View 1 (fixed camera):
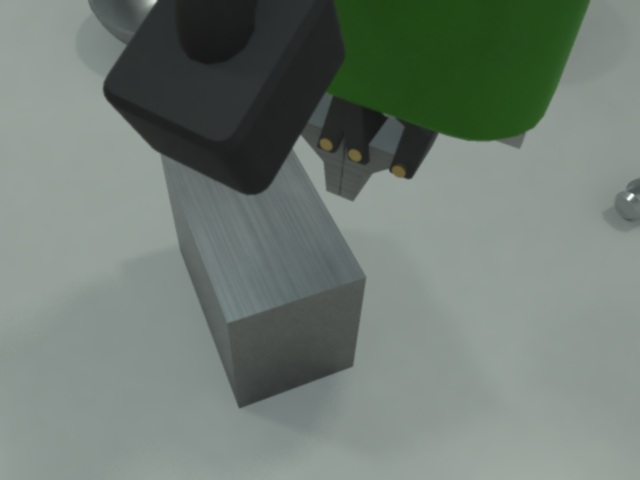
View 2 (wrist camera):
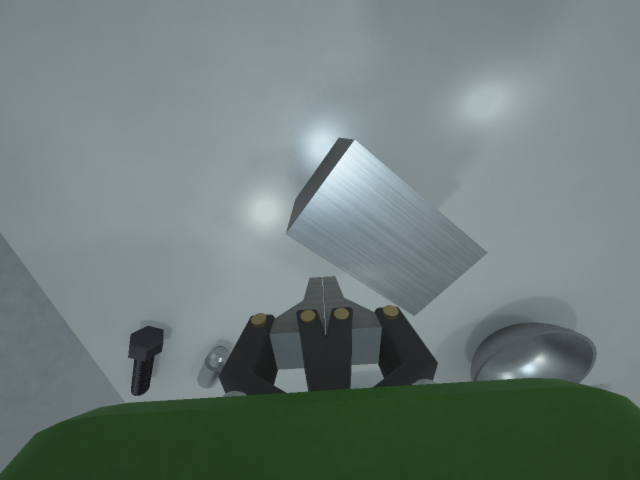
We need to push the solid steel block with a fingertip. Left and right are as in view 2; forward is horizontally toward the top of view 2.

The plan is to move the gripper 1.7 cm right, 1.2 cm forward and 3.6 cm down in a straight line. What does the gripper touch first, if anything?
The solid steel block
